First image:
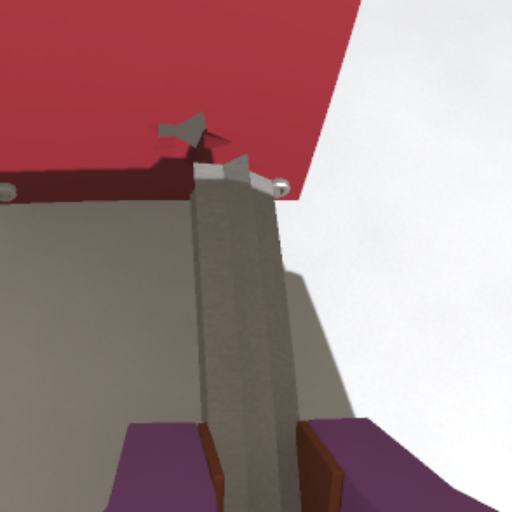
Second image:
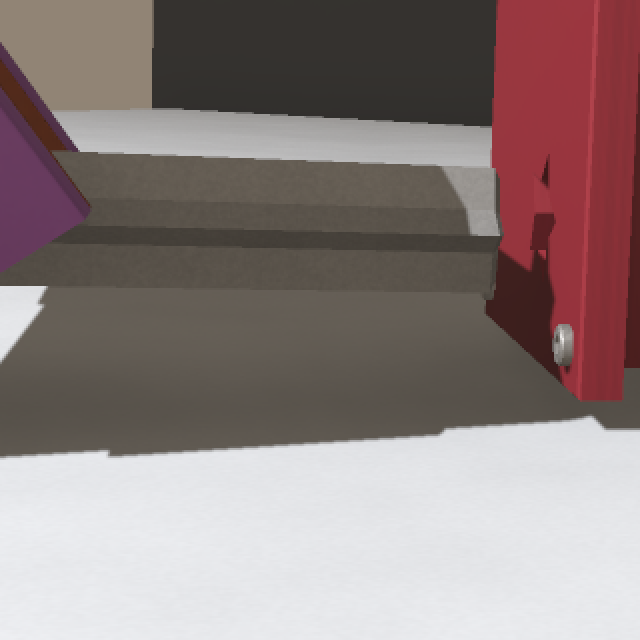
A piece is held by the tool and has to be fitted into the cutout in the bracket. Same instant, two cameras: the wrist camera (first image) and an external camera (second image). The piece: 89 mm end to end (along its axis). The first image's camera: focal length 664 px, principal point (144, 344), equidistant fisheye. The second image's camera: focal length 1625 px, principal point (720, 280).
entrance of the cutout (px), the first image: (185, 141)
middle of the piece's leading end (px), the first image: (227, 176)
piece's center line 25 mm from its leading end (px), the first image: (239, 303)
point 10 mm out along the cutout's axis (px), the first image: (187, 185)
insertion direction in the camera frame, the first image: [-0.01, -0.92, 0.39]
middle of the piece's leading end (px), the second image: (495, 228)
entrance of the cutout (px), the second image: (542, 215)
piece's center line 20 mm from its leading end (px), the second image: (324, 223)
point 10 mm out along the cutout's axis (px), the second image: (462, 213)
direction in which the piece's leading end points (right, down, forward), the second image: [0.95, 0.02, 0.30]
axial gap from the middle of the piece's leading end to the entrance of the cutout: 7.1 mm
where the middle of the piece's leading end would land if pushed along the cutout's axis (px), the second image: (553, 230)
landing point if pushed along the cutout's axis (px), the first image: (224, 145)
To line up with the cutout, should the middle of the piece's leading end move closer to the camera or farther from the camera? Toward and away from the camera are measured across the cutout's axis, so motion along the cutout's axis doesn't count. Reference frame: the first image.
closer
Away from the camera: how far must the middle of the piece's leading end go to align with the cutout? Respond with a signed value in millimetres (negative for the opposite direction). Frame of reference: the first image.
-1.9
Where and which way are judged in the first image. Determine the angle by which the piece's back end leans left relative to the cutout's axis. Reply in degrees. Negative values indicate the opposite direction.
0
